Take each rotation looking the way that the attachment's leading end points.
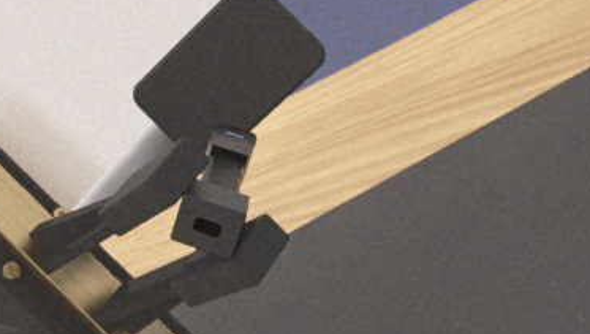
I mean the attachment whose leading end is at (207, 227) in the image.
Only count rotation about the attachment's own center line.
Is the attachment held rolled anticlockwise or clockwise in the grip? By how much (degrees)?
clockwise, 28°
